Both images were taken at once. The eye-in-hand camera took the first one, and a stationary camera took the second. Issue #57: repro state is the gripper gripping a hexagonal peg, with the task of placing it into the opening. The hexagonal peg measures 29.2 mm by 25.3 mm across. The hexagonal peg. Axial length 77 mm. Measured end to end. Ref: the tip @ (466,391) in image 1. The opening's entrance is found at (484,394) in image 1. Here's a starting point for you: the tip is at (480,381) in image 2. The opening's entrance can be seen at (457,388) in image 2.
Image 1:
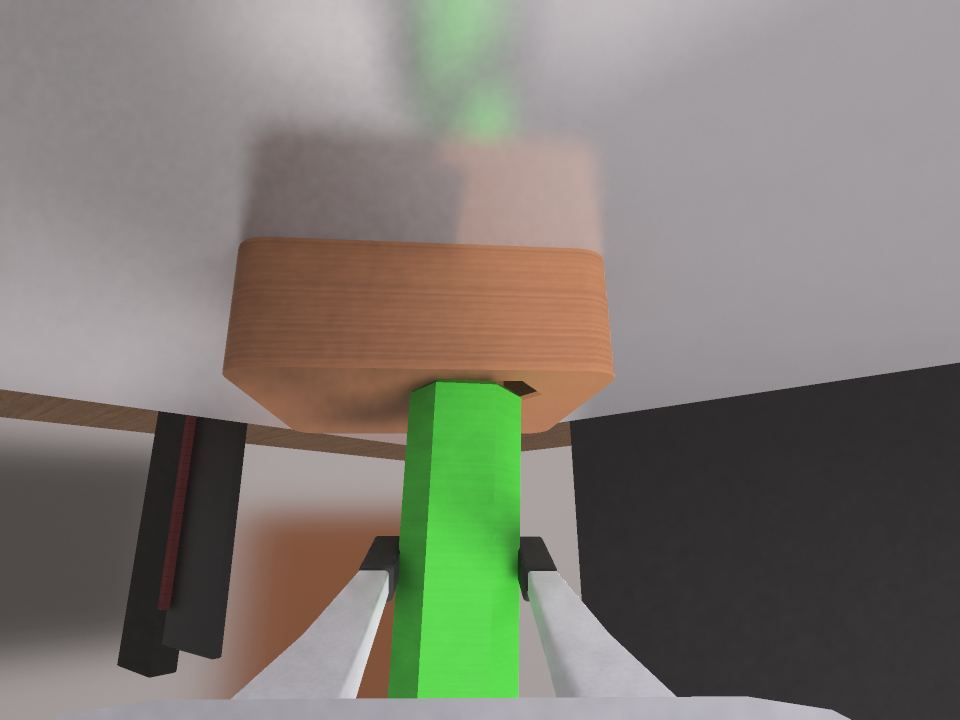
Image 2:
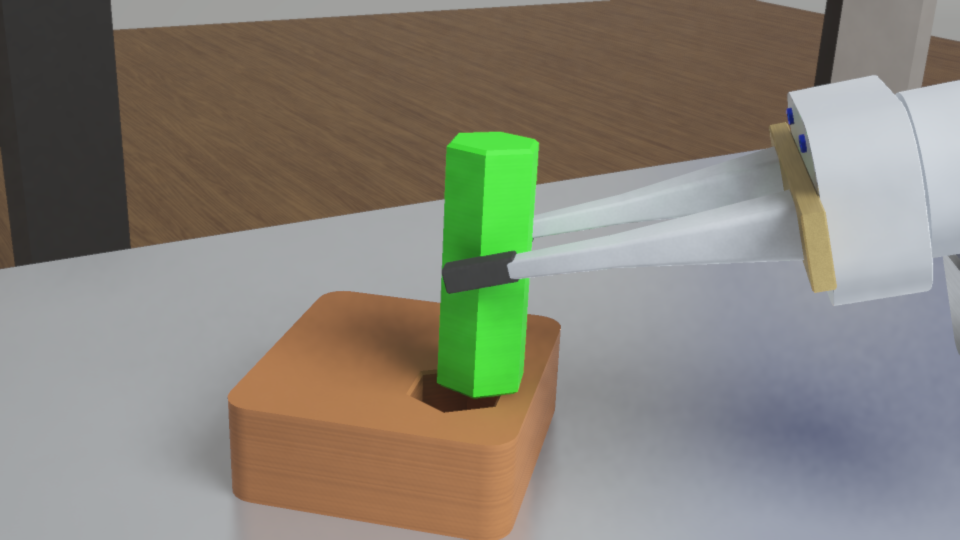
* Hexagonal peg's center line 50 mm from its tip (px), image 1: (457,597)
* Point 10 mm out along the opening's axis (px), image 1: (484,430)
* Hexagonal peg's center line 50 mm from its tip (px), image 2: (488,229)
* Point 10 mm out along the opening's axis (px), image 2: (458,359)
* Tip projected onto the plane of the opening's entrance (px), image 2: (480,383)
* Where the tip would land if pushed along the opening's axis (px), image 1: (465,388)
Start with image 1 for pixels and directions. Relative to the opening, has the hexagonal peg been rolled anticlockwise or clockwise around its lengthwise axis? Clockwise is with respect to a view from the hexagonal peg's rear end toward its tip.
Anticlockwise
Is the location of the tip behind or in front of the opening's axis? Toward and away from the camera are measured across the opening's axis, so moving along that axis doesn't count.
In front
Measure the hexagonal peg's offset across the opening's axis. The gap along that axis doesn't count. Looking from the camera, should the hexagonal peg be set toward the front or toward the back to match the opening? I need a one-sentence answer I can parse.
It should be set toward the back.
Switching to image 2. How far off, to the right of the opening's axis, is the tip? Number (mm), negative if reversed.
7.3
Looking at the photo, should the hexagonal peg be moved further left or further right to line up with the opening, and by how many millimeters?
Further left, 7.3 mm
